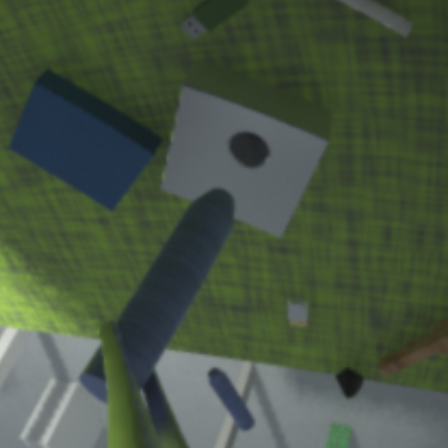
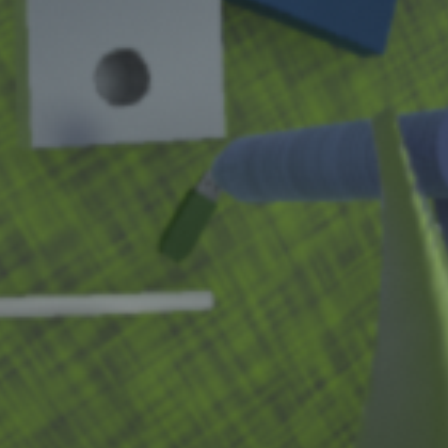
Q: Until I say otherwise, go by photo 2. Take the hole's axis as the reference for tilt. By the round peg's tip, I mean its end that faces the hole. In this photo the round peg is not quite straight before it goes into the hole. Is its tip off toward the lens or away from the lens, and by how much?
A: Toward the lens, 7°

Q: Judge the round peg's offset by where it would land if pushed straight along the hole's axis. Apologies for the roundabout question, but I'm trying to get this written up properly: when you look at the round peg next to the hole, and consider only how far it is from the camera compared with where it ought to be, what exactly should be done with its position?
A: Move it closer to the camera

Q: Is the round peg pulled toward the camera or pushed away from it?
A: pushed

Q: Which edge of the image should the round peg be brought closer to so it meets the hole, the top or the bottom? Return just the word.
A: top

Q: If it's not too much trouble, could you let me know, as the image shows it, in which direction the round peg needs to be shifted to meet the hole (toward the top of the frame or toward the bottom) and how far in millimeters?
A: Toward the top of the frame, 34 mm

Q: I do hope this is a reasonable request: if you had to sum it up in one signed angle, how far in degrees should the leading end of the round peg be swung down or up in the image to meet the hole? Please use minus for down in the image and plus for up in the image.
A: +6°

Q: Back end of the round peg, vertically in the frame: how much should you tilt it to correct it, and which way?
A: 6°, down

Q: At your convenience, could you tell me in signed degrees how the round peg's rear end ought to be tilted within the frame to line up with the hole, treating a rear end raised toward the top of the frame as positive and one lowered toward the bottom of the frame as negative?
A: -6°
